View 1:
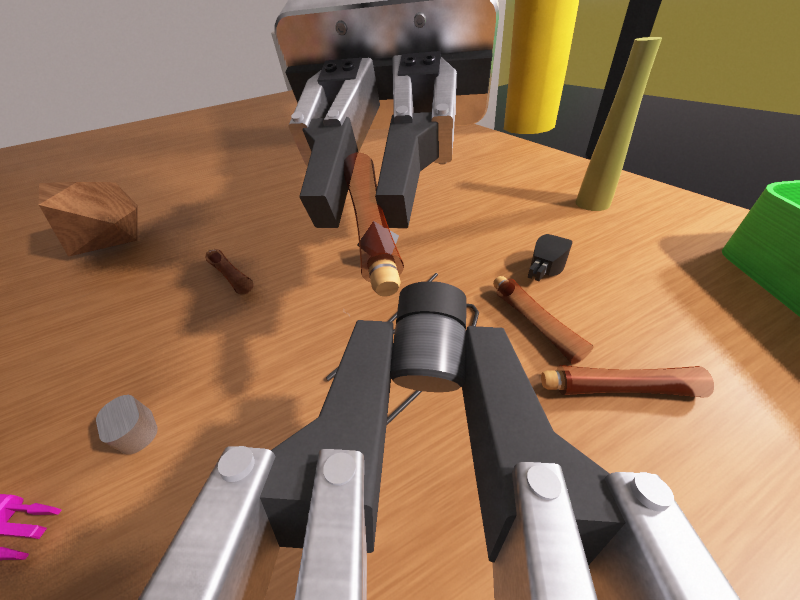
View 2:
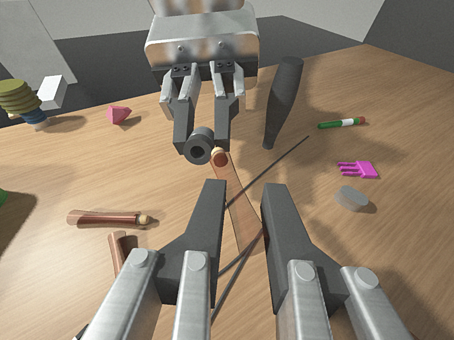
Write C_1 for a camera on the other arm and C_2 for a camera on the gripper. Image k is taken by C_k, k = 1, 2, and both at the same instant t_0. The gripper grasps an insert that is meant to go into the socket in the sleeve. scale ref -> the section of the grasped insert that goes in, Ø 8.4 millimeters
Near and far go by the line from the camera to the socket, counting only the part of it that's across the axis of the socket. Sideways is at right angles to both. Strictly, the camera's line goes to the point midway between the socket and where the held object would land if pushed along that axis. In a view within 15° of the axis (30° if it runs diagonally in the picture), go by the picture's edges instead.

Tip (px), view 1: [387, 289]
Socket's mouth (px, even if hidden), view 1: [432, 298]
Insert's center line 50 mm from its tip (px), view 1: [362, 187]
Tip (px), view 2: [217, 151]
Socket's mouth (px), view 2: [197, 152]
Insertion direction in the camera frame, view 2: [0.07, -0.54, 0.84]
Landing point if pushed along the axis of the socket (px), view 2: [217, 150]
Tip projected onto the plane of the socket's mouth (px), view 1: [386, 293]

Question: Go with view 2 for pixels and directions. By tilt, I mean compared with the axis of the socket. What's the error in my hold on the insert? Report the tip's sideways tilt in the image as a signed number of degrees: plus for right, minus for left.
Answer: -20°

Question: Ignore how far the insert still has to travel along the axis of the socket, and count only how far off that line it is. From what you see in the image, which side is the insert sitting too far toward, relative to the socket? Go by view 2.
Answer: The right

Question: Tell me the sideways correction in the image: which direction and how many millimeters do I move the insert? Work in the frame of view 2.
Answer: Left, 11.4 mm

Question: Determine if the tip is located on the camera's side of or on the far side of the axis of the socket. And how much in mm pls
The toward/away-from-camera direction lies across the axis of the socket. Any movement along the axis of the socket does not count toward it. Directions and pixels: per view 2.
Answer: Camera's side, 6.1 mm
